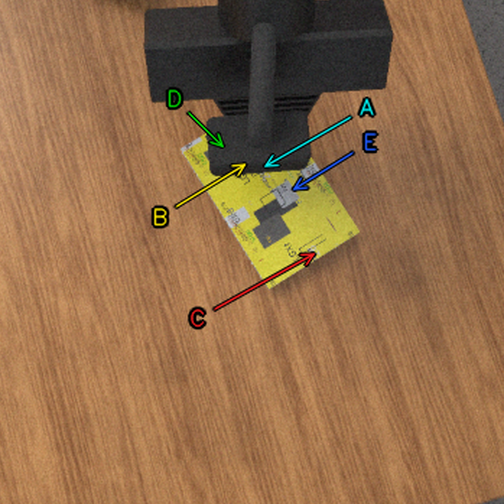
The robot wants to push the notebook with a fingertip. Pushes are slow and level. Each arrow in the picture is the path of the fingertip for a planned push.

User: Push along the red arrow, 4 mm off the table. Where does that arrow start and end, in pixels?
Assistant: From [214, 309] to [313, 254]

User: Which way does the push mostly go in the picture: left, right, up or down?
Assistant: right

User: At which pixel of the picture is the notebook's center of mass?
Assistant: [269, 191]

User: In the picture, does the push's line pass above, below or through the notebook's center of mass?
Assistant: Below it

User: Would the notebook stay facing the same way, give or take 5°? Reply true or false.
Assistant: false
